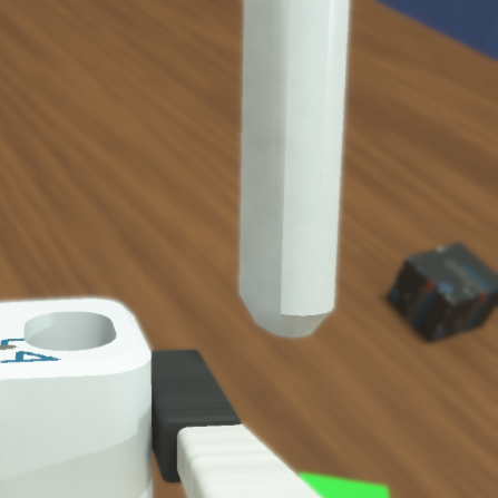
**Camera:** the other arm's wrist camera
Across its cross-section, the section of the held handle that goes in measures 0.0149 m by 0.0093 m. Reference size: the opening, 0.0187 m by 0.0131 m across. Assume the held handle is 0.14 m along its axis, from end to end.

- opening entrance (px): x=69, y=329
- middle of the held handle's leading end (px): x=283, y=326
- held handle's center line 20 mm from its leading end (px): x=287, y=182

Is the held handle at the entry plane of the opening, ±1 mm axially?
yes
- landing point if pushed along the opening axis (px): x=283, y=328
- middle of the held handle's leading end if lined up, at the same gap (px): x=69, y=327

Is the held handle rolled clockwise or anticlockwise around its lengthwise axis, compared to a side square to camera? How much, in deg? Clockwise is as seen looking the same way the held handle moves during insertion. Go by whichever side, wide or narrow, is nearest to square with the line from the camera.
31° anticlockwise

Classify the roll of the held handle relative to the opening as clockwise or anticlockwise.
anticlockwise

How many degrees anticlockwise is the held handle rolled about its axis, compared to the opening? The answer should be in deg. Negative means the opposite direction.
12

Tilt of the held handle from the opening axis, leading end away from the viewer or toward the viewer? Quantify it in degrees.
1° away

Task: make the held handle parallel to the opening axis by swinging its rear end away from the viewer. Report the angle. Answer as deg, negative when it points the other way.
1
